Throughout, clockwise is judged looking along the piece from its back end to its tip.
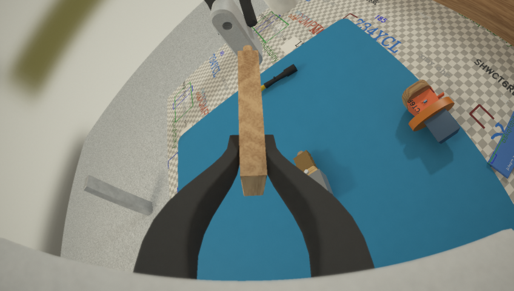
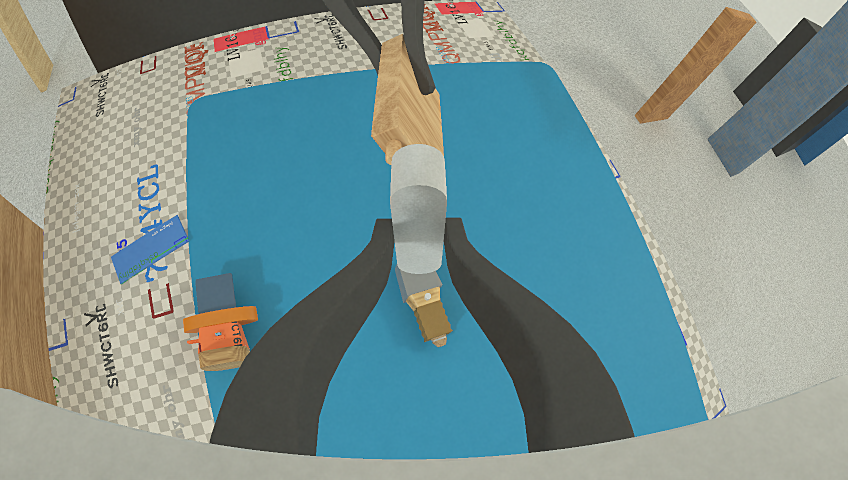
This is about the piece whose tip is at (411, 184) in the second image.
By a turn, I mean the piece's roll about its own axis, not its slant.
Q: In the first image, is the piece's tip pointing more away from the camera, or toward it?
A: away

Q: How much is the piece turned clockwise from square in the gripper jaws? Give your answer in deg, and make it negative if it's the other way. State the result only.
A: 0
